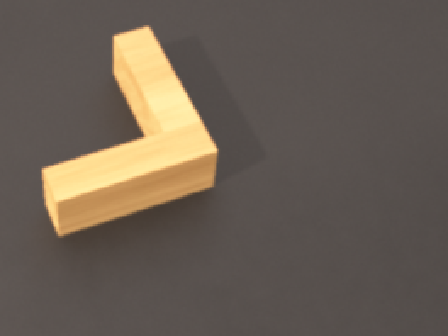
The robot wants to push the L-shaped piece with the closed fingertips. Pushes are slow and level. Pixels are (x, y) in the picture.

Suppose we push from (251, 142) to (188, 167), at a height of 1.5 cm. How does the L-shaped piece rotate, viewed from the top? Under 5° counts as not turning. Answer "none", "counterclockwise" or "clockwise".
clockwise
